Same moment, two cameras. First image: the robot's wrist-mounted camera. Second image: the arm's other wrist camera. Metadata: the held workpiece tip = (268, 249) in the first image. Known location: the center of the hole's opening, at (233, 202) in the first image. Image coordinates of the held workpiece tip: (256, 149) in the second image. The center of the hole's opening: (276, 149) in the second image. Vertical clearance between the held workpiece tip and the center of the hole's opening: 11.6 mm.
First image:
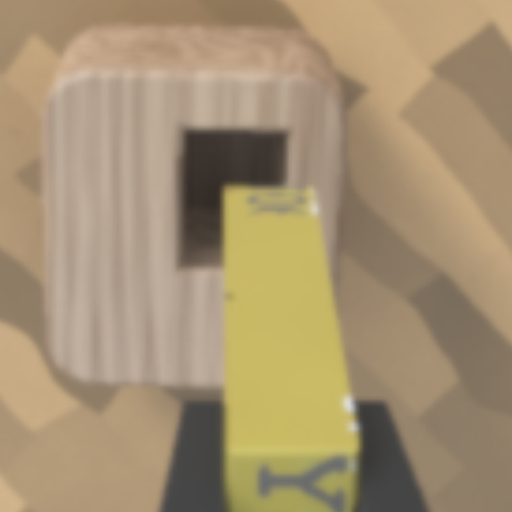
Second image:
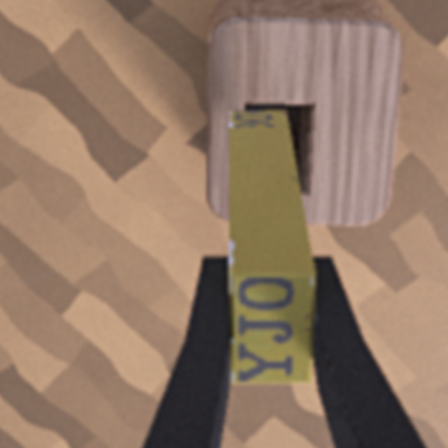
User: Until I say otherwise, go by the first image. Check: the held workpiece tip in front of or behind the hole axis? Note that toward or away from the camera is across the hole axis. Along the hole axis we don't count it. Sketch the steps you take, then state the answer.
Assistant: The first image: tip at (268, 249), hole at (233, 202)
The second image: tip at (256, 149), hole at (276, 149)
Let g be the gap along the axis, d the offset away from the first image's camera, and s the offset to the right in the first image
s ≈ 4.7 mm
In the first image it looks 6.9 mm out along the axis: 0.29 g + 0.96 d - 0.03 s = 6.9
In the second image it looks -0.4 mm out along the axis: 0.31 g - 0.95 d - 0.08 s = -0.4
Solving: g = 11.6 mm, d = 3.8 mm
=> behind
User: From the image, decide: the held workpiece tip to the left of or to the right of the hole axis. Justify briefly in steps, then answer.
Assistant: Tip at (268, 249), hole at (233, 202)
Gap along the axis ≈ 11.6 mm
Pushed straight in, it lands at (266, 225)
Its miss has a component of 31.2 px to the right
Scale that way ≈ 6.61 px/mm
Offset = 31.2 / 6.61 = 4.7 mm
=> right
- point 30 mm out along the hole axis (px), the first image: (235, 267)
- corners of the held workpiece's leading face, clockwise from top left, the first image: (228, 190), (309, 190), (307, 306), (227, 306)
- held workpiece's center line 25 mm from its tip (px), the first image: (273, 309)
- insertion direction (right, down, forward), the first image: [0.00, -0.40, 0.91]
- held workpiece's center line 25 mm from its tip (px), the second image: (259, 187)
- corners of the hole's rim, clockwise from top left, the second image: (244, 103), (311, 105), (306, 193), (241, 191)
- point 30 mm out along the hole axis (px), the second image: (282, 192)
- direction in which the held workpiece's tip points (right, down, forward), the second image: [0.00, -0.40, 0.91]
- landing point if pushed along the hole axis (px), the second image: (255, 134)
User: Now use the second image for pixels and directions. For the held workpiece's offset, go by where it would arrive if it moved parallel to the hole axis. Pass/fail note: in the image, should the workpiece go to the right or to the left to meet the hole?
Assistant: To the right
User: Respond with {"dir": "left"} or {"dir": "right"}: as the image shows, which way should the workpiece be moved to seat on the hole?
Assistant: {"dir": "right"}
